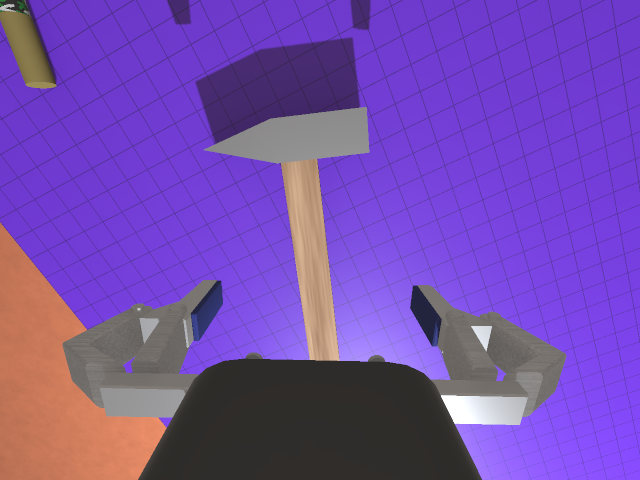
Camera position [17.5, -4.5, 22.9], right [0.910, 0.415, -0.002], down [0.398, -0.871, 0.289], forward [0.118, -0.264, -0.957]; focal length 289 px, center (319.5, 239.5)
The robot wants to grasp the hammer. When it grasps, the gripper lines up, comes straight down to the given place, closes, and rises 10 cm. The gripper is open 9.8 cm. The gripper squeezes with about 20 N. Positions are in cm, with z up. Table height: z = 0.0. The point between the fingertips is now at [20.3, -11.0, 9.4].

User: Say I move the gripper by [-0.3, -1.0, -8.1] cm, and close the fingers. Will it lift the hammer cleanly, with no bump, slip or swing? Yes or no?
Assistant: No
